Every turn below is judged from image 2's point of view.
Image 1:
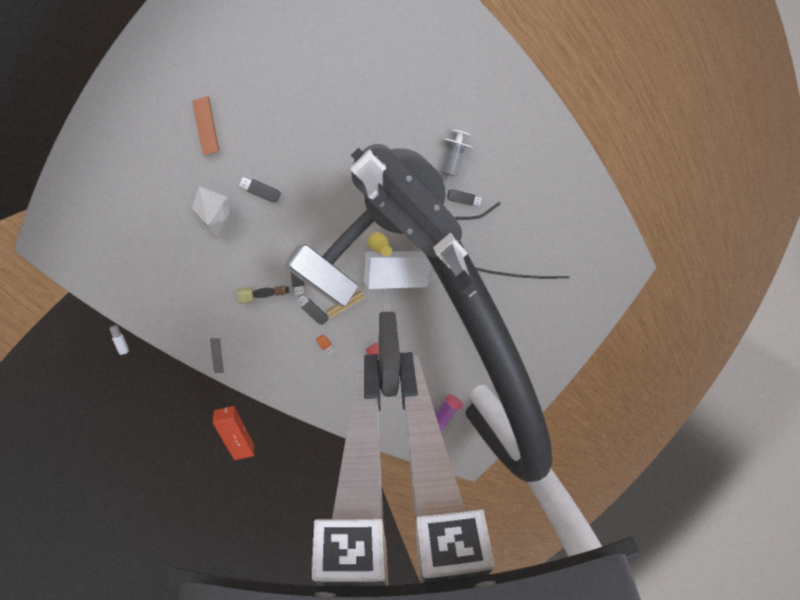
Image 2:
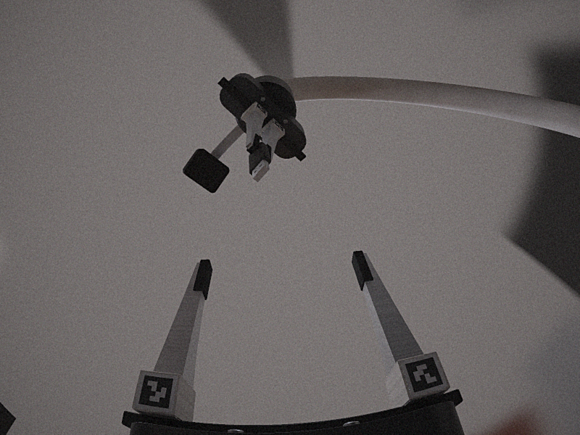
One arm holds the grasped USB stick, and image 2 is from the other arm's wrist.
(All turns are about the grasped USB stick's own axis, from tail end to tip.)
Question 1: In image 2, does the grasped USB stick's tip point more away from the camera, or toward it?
Toward

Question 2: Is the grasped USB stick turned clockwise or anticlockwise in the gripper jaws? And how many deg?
4.2 degrees anticlockwise
